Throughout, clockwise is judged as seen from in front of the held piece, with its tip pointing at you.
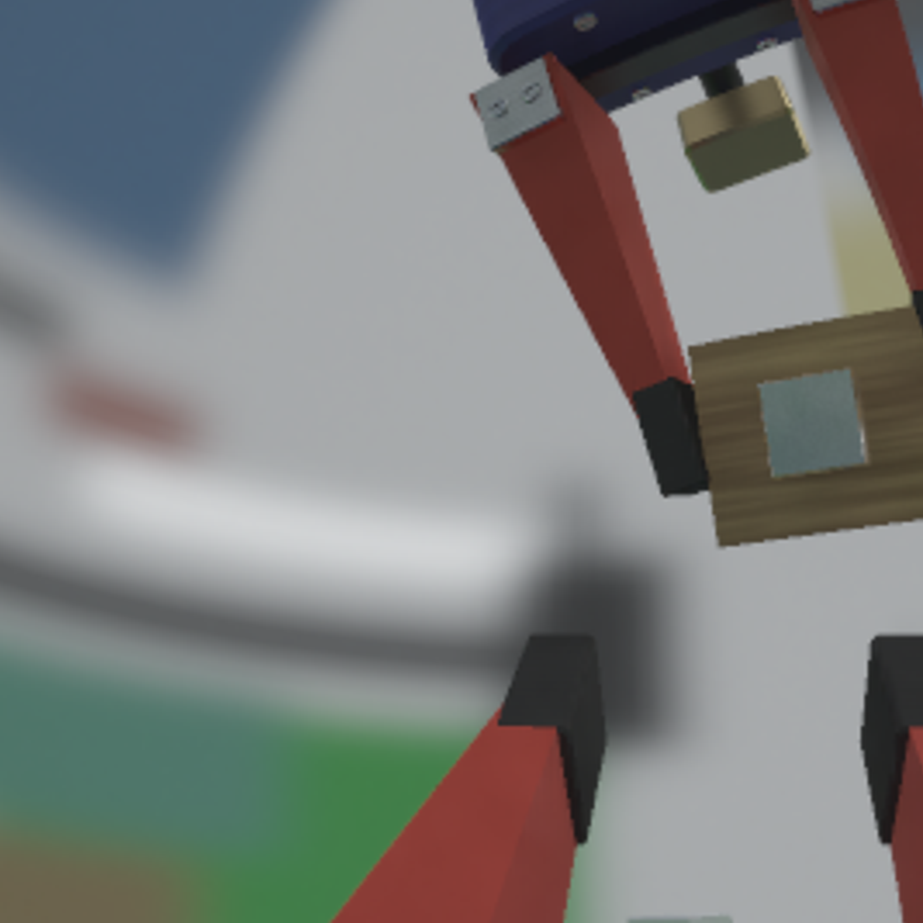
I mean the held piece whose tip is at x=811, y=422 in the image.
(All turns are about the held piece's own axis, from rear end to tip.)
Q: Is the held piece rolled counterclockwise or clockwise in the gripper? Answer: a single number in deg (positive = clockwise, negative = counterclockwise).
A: 9
